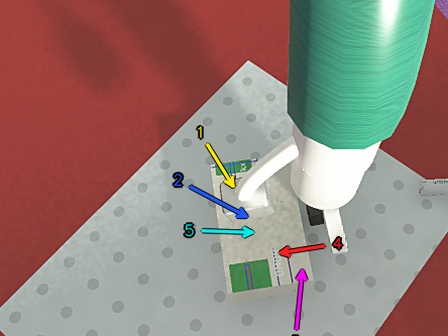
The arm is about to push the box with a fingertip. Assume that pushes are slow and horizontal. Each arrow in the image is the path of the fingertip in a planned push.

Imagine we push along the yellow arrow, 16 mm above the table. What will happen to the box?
It slides along with almost no turn.
